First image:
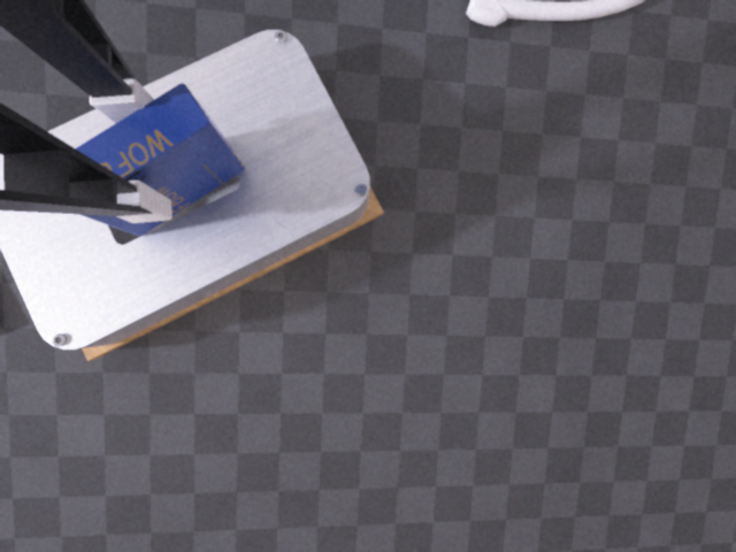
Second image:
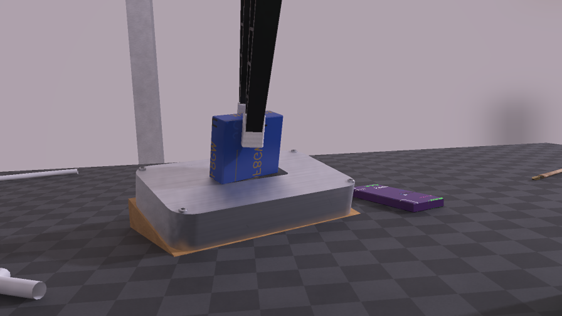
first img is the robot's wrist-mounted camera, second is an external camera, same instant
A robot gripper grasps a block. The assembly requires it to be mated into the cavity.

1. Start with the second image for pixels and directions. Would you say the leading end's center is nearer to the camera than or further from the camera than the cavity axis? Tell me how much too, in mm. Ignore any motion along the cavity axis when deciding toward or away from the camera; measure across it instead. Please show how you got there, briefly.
The second image: leading end at (244, 174), cavity at (251, 173)
The first image: leading end at (182, 186), cavity at (170, 194)
Let g be the gap along the axis, d the offset away from the second image's camera, and s the offset to the right in the second image
s ≈ -4.1 mm
In the second image it looks -0.9 mm out along the axis: 0.94 g + 0.35 d = -0.9
In the first image it looks -4.6 mm across the axis (down is positive): 0.88 d + 0.47 s = -4.6
Solving: g = 0.2 mm, d = -3.0 mm
=> Nearer, 3.0 mm
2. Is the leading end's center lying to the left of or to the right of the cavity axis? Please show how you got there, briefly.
Leading end at (244, 174), cavity at (251, 173)
Gap along the axis ≈ 0.1 mm
Pushed straight in, it lands at (244, 175)
Its miss has a component of 6.5 px to the left
Scale that way ≈ 1.6 px/mm
Offset = 6.5 / 1.6 = 4.1 mm
=> Left
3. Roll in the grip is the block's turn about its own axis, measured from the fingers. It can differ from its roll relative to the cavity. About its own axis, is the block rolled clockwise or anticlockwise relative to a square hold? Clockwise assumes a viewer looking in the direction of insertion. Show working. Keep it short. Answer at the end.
Across its leading end, its midline runs from (215, 180) to (270, 169)
Square in the fingers, that would run from (210, 174) to (278, 175)
So it's rolled about 29° anticlockwise
=> Anticlockwise
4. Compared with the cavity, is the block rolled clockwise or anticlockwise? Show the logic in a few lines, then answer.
Across its leading end, its midline runs from (215, 180) to (270, 169)
Matched to the cavity, that would run from (213, 179) to (273, 170)
So it's rolled about 7° anticlockwise
=> Anticlockwise
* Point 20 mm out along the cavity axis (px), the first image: (142, 176)
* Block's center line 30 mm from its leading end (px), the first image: (141, 156)
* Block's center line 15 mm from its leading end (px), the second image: (246, 152)
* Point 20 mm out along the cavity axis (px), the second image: (253, 143)
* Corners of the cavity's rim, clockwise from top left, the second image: (210, 173), (274, 165), (289, 174), (224, 183)
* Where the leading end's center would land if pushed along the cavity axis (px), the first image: (182, 186)
